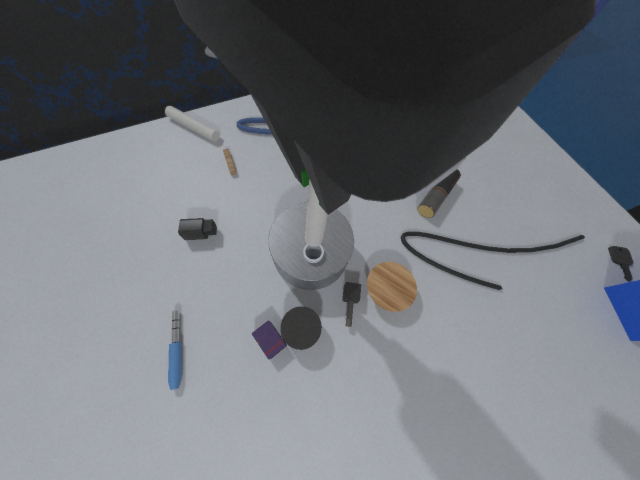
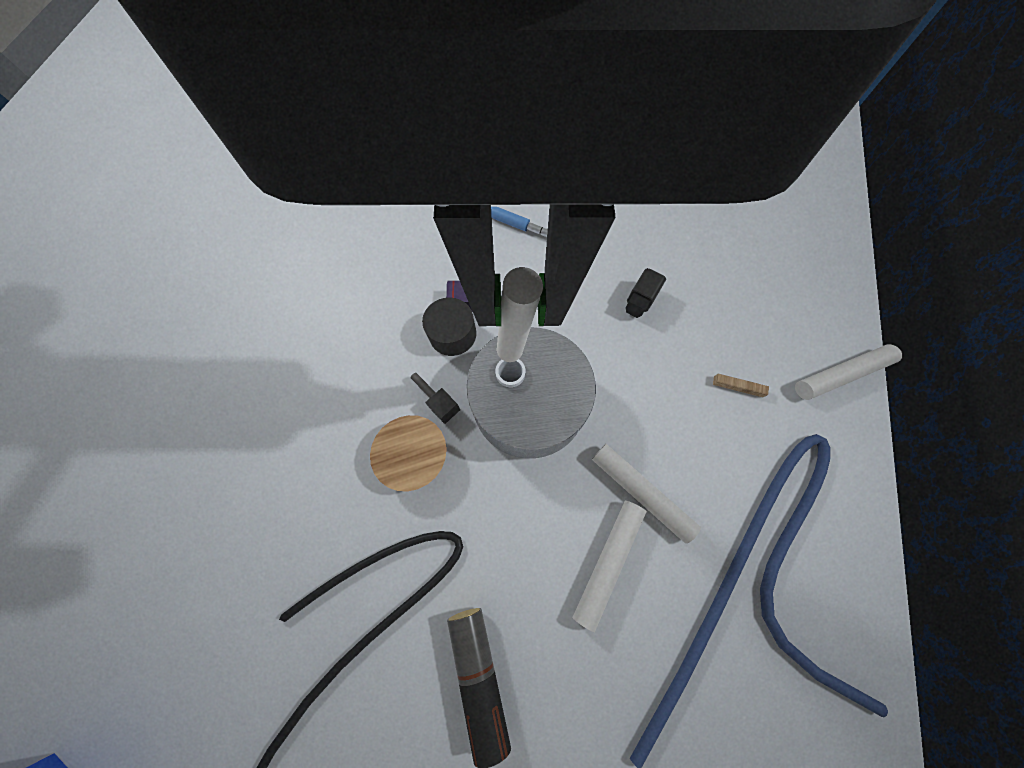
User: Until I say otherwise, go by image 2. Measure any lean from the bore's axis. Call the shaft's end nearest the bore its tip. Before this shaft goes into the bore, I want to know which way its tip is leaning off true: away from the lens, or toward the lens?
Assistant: Away from the lens

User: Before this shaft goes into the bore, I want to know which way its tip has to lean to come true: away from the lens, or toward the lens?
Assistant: Toward the lens

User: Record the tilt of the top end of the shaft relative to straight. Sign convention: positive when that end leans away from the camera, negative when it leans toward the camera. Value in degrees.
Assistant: -7°

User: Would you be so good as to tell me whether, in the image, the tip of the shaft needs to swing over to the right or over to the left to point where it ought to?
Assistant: It needs to swing 4° over to the right.

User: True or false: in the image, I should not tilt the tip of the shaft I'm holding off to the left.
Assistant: True

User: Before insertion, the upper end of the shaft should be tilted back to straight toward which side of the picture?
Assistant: Left
